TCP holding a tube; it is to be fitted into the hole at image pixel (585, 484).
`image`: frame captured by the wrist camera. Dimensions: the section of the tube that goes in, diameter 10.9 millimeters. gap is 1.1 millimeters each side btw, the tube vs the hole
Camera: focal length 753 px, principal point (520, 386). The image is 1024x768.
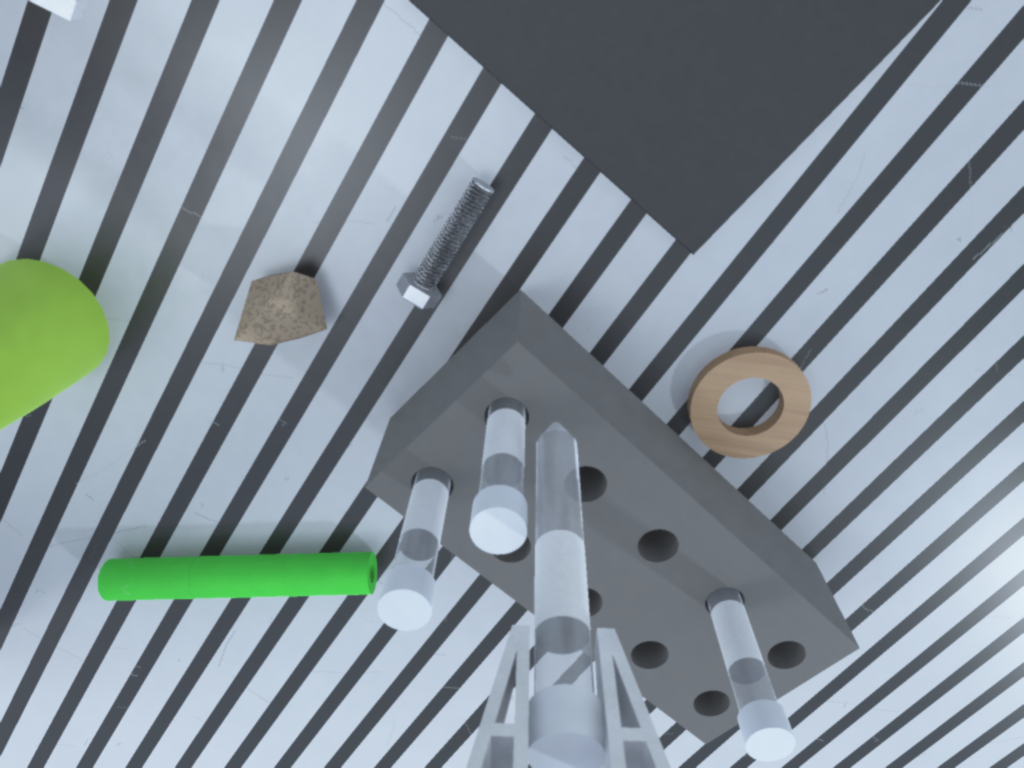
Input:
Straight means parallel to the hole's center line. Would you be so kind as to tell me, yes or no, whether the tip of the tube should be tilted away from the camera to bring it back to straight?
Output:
Yes
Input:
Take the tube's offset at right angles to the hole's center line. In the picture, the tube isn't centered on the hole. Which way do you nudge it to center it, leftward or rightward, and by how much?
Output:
Rightward, 7 mm
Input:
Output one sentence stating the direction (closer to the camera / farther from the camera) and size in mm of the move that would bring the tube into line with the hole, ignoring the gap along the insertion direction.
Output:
Move it 27 mm farther from the camera.
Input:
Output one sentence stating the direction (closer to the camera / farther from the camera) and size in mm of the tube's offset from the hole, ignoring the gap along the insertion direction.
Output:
The tube is 27 mm closer to the camera.
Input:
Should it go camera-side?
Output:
No.
